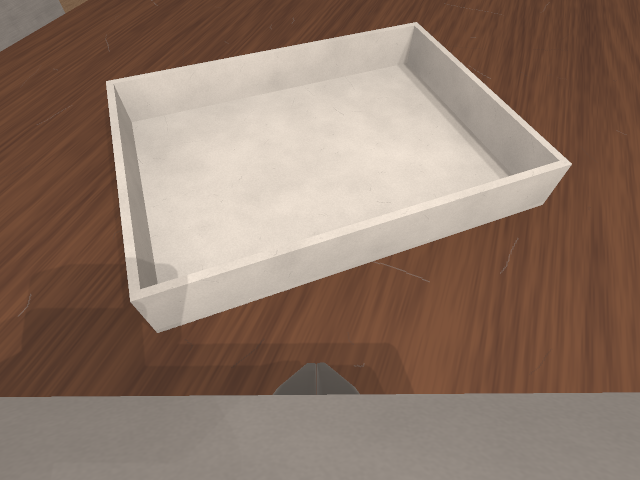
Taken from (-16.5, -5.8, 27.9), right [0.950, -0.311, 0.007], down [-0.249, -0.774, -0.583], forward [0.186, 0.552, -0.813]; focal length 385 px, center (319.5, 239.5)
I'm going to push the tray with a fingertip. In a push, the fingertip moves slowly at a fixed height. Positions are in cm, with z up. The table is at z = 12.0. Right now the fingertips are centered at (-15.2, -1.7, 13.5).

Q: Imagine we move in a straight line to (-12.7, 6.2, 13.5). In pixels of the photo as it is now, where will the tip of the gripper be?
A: (315, 202)

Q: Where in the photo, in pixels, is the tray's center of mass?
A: (317, 150)

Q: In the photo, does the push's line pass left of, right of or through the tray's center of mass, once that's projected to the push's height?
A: Through it

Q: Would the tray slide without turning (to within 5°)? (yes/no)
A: yes

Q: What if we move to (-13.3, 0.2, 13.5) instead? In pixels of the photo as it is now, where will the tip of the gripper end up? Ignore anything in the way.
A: (346, 314)

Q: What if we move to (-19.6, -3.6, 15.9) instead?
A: (181, 467)

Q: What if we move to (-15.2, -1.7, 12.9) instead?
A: (316, 378)
